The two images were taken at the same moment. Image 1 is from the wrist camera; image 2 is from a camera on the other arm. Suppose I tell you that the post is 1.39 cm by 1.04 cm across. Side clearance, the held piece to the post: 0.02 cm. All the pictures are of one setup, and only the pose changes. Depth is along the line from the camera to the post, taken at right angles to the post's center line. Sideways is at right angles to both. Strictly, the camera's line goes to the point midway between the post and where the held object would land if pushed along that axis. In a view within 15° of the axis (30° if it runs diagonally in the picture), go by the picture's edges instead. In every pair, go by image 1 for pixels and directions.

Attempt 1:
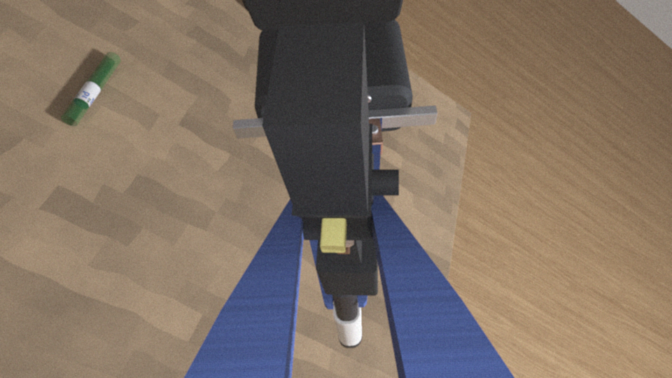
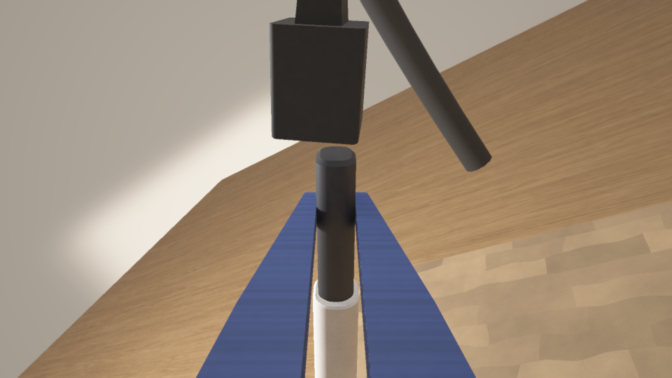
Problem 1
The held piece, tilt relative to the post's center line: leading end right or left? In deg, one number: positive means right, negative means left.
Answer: 2
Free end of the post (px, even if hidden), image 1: [343, 279]
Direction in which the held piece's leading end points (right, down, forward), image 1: [0.10, 0.51, 0.86]
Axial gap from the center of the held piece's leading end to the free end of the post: 8 mm

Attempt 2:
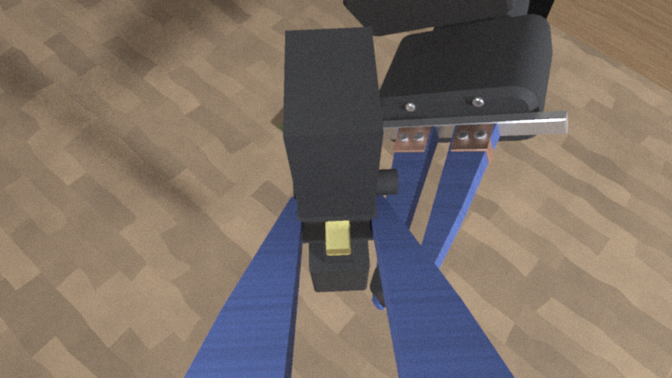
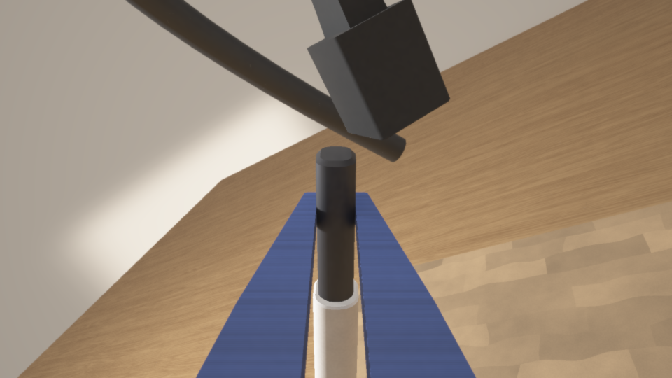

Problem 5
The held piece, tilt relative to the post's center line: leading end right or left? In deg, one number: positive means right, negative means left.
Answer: -13
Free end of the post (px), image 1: [383, 277]
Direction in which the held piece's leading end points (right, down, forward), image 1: [0.02, 0.48, 0.88]
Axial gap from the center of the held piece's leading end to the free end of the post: 9 mm

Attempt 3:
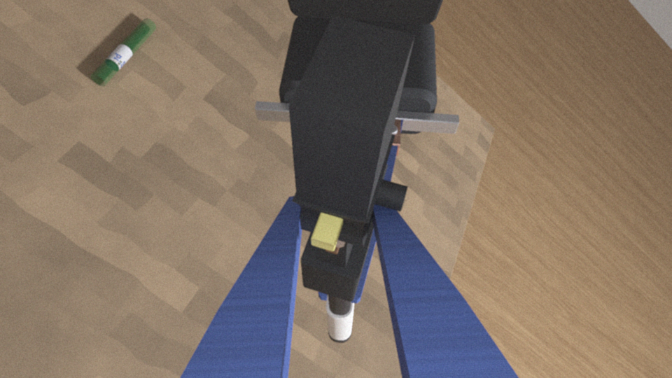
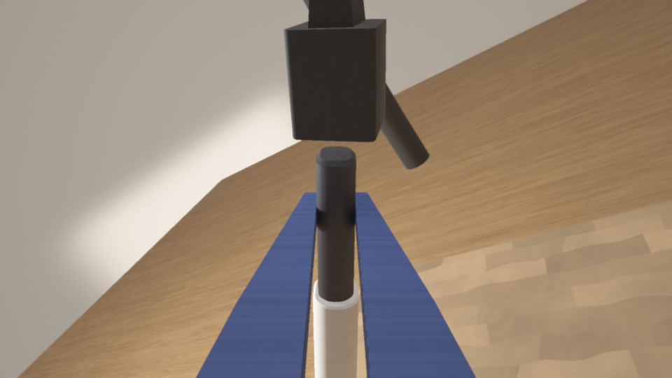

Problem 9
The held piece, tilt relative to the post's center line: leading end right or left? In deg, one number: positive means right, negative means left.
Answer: -2
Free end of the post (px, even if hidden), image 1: [340, 272]
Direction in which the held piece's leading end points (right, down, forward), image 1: [-0.04, 0.51, 0.86]
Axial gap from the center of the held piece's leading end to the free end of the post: 7 mm

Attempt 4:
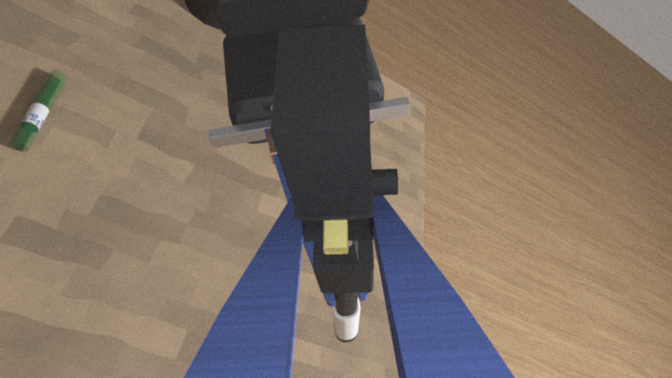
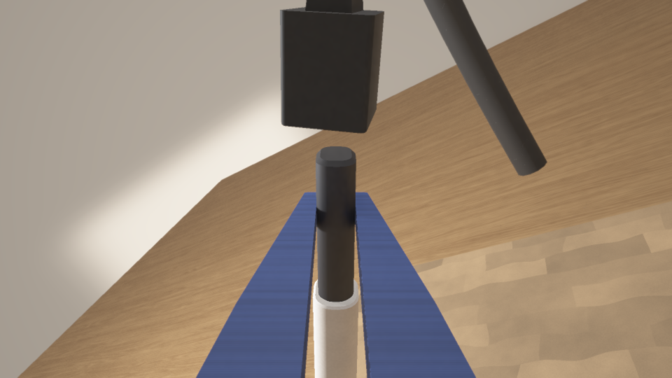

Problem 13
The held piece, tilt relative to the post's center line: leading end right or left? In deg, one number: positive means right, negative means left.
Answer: 3
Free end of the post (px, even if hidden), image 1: [344, 275]
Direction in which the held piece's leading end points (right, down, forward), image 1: [0.07, 0.49, 0.87]
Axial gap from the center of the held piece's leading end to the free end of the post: 10 mm
